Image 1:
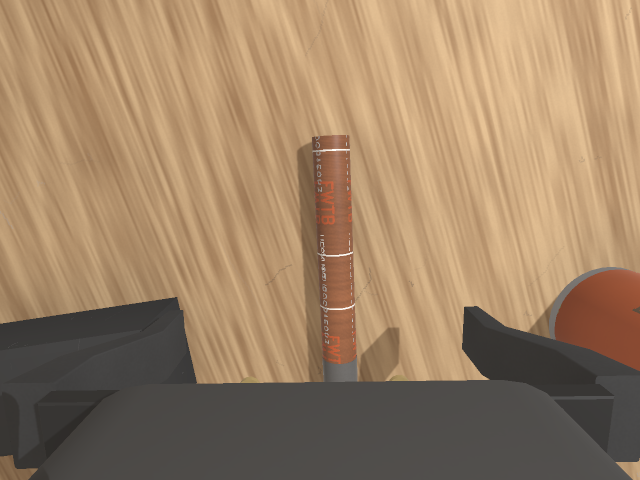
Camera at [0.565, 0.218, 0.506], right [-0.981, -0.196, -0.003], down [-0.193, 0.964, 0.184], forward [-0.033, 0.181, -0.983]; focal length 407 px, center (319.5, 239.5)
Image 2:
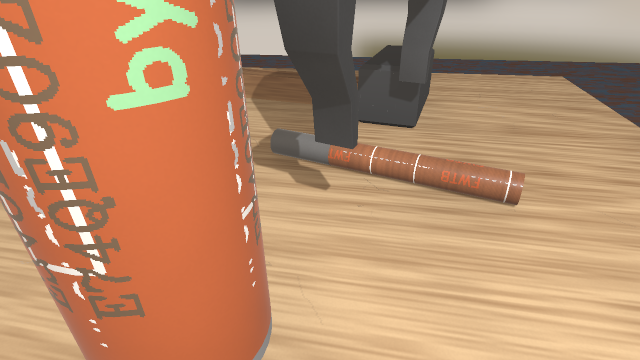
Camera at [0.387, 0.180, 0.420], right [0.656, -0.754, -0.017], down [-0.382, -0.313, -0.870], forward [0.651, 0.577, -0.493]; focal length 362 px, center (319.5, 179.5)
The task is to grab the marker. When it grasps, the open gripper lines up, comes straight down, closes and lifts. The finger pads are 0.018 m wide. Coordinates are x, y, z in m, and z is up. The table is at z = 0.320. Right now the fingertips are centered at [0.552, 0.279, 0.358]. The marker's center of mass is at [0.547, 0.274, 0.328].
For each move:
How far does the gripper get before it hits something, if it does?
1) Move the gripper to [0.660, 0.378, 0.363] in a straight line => About 0.009 m
